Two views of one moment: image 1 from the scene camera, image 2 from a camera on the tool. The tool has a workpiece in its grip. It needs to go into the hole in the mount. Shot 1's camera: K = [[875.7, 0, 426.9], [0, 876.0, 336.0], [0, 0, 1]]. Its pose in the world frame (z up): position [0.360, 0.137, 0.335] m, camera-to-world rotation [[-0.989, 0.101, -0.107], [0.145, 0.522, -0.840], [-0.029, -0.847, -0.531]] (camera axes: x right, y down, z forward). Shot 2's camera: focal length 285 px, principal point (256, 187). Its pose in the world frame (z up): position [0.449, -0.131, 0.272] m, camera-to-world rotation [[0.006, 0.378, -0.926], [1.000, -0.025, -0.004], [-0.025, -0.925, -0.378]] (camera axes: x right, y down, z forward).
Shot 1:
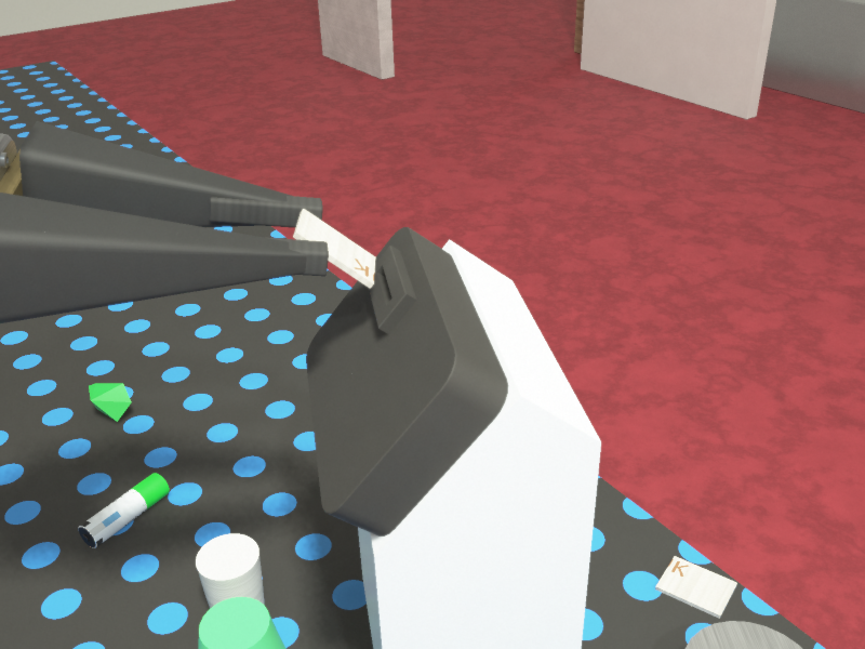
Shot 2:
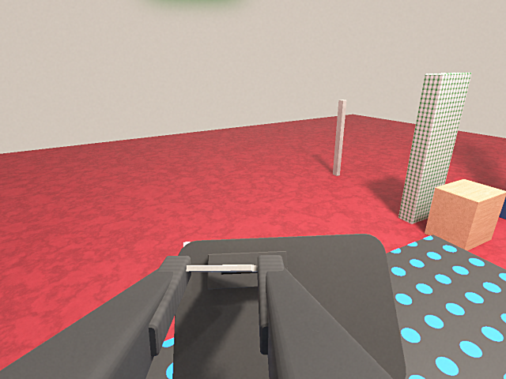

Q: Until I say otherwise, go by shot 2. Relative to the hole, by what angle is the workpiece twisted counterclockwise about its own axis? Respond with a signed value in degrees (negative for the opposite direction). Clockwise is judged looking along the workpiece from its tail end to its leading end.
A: -2.1

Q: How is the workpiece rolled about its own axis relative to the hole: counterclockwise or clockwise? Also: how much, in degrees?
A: clockwise, 2.1°

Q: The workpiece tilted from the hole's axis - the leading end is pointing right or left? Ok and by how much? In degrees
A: right, 9.2°

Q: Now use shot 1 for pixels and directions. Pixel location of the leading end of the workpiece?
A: (373, 272)

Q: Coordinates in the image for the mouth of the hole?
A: (384, 284)

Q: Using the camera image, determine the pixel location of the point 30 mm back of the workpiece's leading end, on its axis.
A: (303, 225)

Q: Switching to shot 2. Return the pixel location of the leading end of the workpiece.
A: (237, 269)

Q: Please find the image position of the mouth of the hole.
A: (247, 269)

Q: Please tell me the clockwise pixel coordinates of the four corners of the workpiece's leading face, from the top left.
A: (212, 267), (263, 266), (263, 271), (212, 272)

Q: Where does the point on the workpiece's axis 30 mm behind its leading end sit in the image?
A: (219, 268)

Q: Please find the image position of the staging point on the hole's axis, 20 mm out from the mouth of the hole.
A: (247, 268)

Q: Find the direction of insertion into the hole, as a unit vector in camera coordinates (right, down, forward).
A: [-0.01, 0.30, 0.95]

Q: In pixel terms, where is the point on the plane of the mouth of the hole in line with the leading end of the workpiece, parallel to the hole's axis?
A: (237, 269)

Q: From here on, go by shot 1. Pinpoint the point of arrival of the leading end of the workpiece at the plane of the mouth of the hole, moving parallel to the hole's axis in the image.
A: (382, 278)

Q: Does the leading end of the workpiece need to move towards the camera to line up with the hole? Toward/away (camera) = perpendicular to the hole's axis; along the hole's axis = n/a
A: yes
